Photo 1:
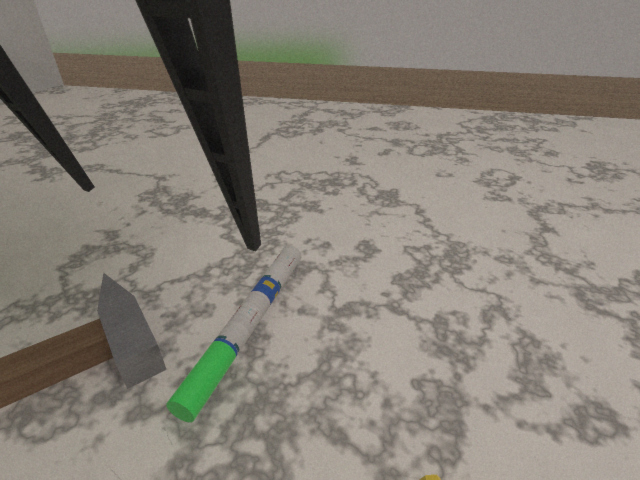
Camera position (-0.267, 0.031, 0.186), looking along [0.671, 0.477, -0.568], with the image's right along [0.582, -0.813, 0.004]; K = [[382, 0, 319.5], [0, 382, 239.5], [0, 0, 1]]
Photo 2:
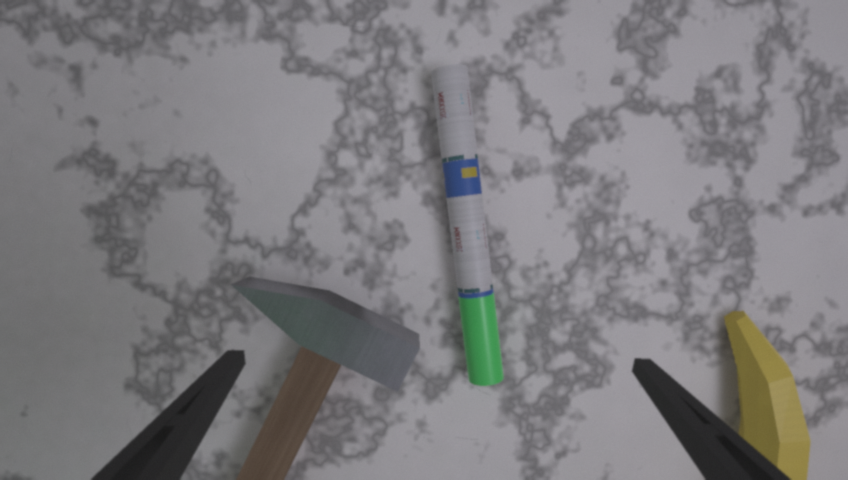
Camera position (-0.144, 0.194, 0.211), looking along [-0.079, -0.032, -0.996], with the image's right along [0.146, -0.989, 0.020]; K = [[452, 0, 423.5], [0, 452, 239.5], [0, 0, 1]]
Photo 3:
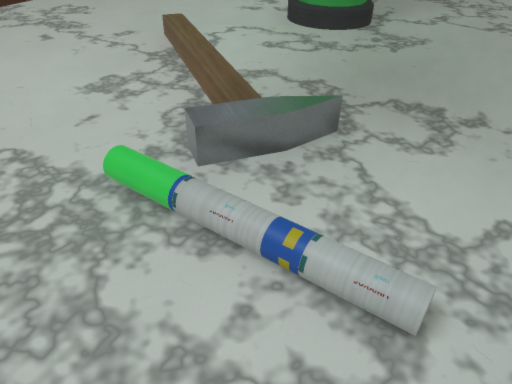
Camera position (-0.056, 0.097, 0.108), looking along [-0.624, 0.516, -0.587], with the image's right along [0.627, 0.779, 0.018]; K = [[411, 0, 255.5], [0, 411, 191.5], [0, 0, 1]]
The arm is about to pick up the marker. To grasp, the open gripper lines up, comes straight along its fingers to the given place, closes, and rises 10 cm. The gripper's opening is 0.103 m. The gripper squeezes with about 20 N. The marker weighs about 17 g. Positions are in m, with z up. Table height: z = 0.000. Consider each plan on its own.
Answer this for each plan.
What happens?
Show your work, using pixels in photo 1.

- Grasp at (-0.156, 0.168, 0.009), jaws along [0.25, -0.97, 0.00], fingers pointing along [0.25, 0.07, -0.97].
Open fingertips: (176, 298) and (320, 341)
Their height above the table: 0.009 m
Way in: clear.
The fingers overlap it by 0.008 m from their tips.
Width at the pads: 0.015 m
Once gripped, the pads press on it about 5° from head-on.
Weight: about 17 g
Center of mass: (248, 315)
The pads can hold that.
Answer: It's held firmly, and lifts cleanly.

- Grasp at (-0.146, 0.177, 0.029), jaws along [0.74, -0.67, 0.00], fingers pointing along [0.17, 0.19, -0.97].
Open fingertips: (155, 291) and (321, 268)
Their height above the table: 0.029 m
Way in: clear.
Between the pads: nothing. They close 0.013 m short of it.
Answer: The fingers miss it, and close on air.

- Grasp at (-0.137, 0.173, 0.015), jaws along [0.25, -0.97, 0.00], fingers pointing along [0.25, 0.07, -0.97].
Open fingertips: (193, 273) and (332, 312)
Their height above the table: 0.015 m
Way in: clear.
The fingers overlap it by 0.002 m from their tips.
They meet a corner or a slope.
That's too steep for friction to hold.
Answer: It slips out of the fingers as they lift.

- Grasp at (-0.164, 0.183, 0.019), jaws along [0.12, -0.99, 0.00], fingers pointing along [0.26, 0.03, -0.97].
Open fingertips: (156, 278) and (285, 335)
Their height above the table: 0.019 m
Way in: clear.
Between the pads: nothing. They close 0.003 m short of it.
Answer: The fingers miss it, and close on air.

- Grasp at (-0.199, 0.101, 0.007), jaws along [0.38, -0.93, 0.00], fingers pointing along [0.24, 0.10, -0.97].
Open fingertips: (182, 412) and (390, 463)
Their height above the table: 0.007 m
Way in: a finger hits the marker at (176, 402).
Answer: A finger hits the marker on the way in.

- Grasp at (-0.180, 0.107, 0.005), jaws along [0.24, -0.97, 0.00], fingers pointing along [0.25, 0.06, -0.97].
Open fingertips: (212, 370) and (396, 438)
Their height above the table: 0.005 m
Way in: a finger hits the marker at (204, 365).
Answer: A finger hits the marker on the way in.
